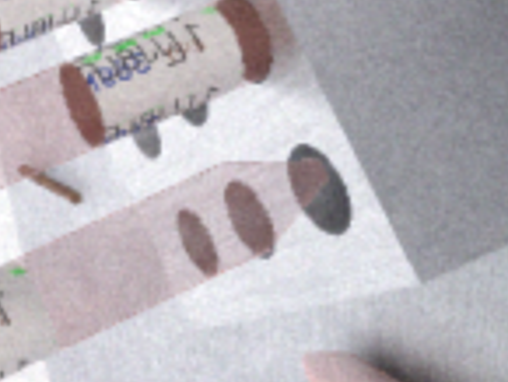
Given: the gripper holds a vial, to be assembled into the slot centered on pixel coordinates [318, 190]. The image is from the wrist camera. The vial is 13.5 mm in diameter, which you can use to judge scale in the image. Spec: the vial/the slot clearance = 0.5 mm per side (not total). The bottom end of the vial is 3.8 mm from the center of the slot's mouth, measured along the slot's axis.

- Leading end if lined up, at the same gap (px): [295, 200]
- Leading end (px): [319, 171]
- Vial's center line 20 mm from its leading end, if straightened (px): [189, 227]
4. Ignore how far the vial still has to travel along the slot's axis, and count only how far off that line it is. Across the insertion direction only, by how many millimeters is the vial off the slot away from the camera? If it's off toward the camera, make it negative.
-9.6 mm
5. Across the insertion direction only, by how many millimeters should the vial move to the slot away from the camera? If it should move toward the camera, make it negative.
+9.6 mm
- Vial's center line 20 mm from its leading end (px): [192, 231]
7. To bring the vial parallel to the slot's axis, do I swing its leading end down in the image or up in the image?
Down
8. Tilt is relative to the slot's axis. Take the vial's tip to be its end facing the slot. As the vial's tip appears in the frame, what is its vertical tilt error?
Tip tilted up
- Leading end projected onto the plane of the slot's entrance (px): [343, 160]
